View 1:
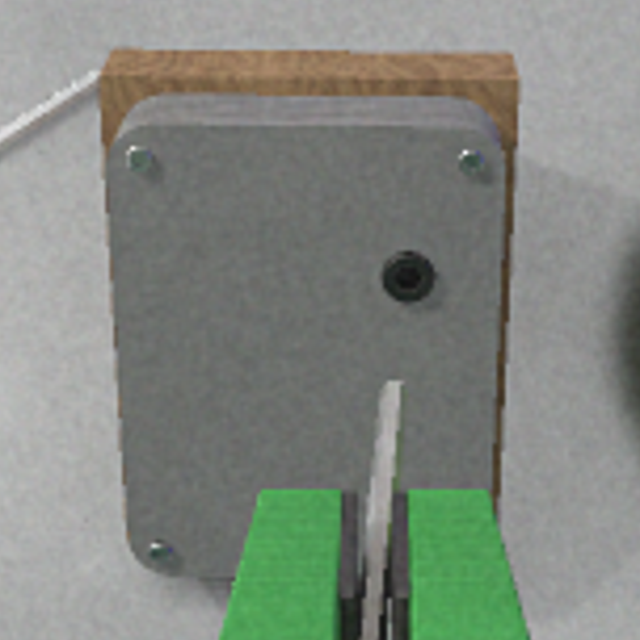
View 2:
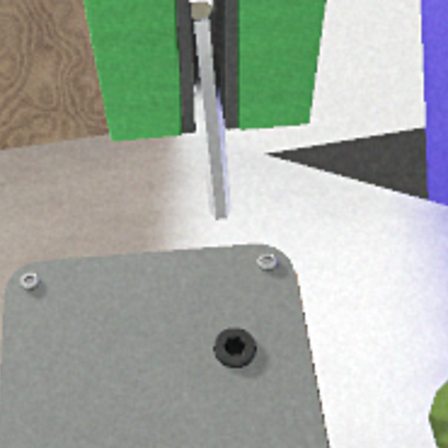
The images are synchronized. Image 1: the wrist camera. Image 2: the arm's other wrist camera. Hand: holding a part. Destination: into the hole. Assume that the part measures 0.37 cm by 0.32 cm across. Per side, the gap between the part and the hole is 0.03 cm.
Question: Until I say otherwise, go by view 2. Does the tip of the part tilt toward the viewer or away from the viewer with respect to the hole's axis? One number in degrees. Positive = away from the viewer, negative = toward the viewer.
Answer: 8
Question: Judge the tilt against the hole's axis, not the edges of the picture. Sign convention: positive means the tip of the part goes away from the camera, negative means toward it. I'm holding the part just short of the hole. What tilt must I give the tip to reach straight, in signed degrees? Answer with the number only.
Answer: -8
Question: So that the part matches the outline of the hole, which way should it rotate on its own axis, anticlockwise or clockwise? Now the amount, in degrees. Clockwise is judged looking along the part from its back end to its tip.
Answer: Hard to tell from this view: probably between 27 deg clockwise and 7 deg anticlockwise. I'd look again from closer, or from another side.
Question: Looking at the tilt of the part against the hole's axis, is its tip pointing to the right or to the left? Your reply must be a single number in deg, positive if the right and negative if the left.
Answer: 3
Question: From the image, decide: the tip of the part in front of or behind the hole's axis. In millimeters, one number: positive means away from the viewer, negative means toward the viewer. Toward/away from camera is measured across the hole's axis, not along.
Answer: 1
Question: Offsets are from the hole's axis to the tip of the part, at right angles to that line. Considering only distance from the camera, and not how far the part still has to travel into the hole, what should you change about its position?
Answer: Move it closer to the camera
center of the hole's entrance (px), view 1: [408, 279]
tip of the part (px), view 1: [394, 389]
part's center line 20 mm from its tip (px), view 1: [386, 478]
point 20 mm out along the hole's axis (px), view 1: [410, 330]
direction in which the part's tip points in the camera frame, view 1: [0.06, -0.55, 0.83]
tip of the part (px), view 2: [220, 211]
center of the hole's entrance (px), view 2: [234, 345]
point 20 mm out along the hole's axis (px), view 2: [235, 292]
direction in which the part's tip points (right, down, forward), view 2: [0.11, 0.56, 0.82]
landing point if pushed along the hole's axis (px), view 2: [221, 339]
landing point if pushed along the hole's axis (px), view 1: [392, 270]
